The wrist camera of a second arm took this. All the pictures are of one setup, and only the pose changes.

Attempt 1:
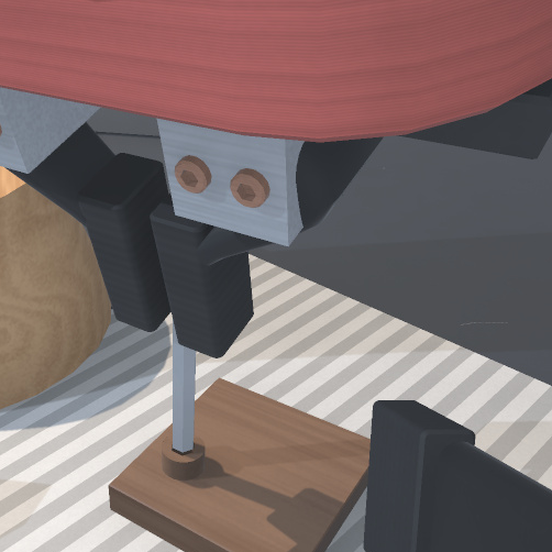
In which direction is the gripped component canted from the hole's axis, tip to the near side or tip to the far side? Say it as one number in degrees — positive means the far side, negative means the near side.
0.0

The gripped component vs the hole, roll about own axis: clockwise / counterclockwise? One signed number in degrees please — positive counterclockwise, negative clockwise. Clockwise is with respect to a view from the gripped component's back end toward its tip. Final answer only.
0.0

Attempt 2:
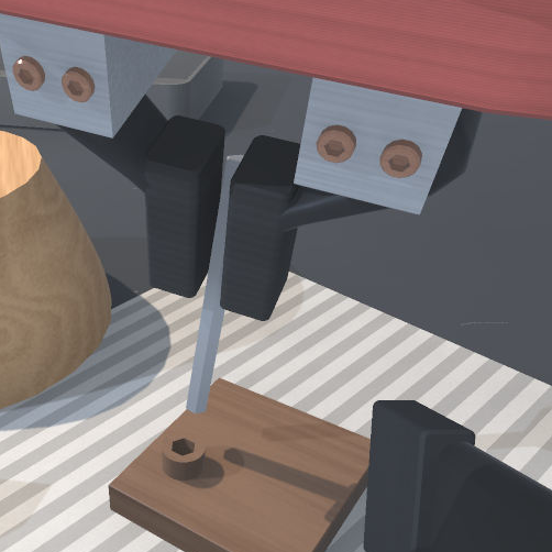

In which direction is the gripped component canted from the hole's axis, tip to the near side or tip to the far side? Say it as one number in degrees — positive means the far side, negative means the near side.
+3.0

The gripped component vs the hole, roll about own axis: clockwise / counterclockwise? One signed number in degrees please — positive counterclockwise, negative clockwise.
-3.4

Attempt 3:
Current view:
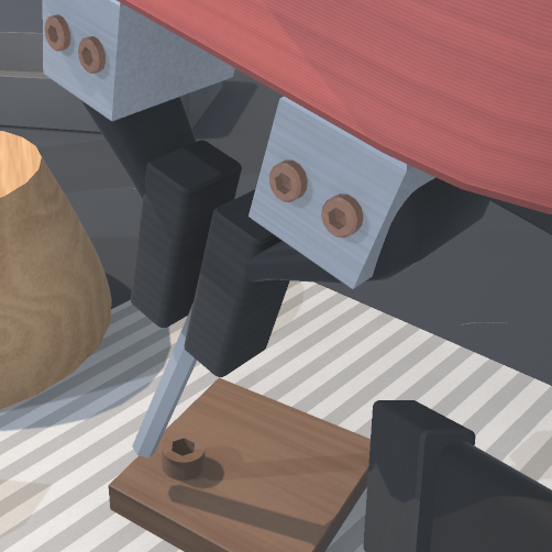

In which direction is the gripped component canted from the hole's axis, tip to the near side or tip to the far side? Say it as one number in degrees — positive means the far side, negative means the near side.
+0.3

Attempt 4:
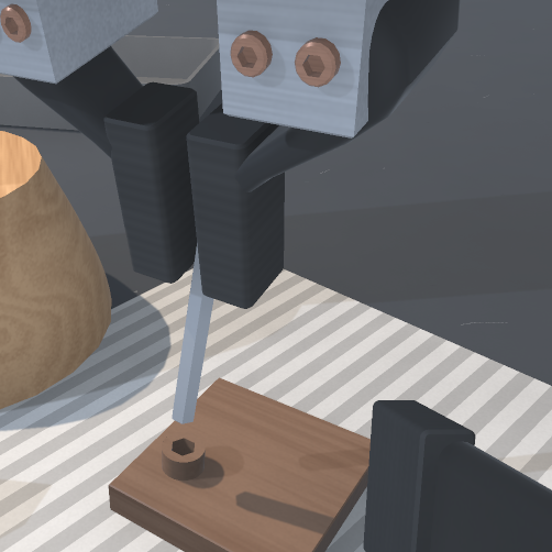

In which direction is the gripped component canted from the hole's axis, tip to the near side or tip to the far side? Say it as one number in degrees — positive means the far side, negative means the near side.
-3.5

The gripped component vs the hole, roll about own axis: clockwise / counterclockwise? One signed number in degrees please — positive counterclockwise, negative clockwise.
0.0

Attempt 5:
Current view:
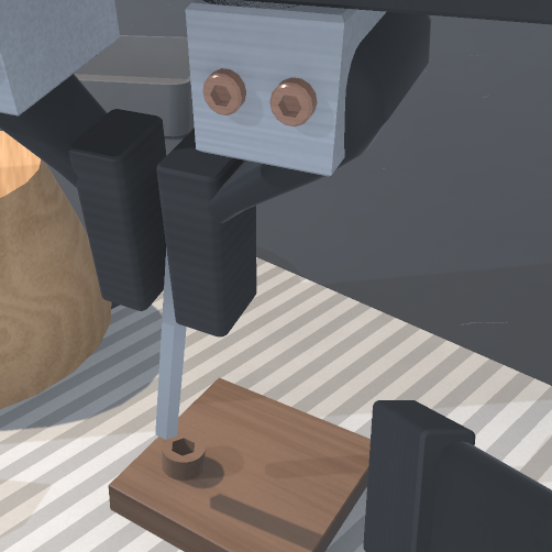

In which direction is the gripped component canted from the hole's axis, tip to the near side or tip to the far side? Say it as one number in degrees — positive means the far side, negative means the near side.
+1.8

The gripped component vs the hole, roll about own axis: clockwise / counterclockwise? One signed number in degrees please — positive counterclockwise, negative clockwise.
+3.7

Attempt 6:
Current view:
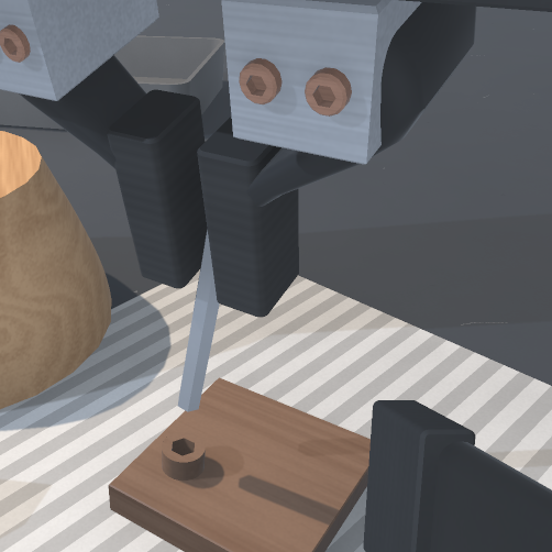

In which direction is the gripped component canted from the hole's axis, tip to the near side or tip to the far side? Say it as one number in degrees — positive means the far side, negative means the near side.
+4.8

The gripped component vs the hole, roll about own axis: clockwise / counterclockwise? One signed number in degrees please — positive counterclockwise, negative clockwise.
-0.5

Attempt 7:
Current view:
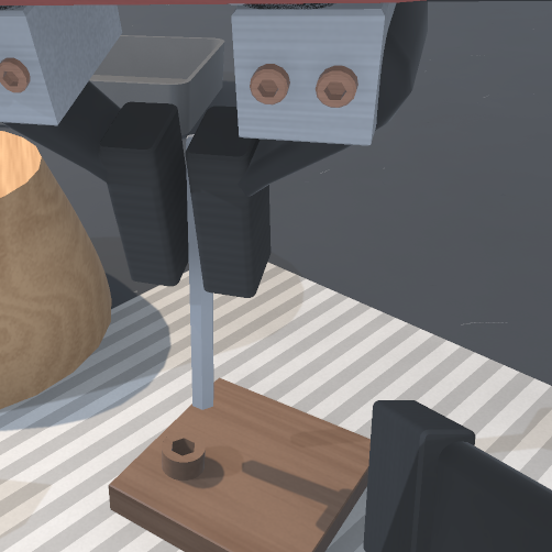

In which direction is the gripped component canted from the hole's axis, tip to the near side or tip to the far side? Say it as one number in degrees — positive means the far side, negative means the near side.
0.0

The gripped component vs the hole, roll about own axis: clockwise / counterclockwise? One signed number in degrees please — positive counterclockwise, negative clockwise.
-0.6

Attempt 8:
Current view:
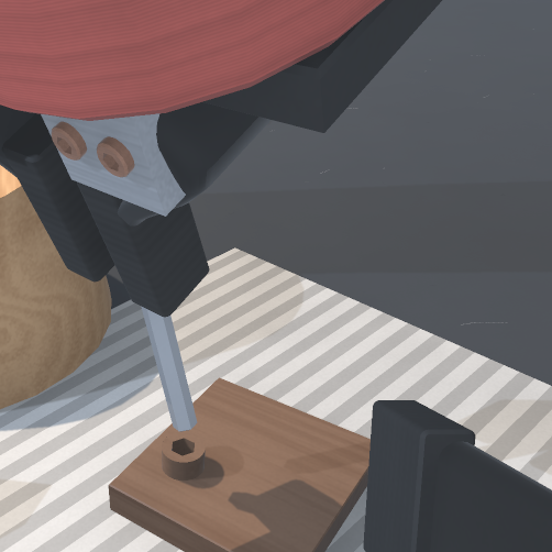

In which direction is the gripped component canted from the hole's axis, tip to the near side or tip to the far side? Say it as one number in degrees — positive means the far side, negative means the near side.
-11.5
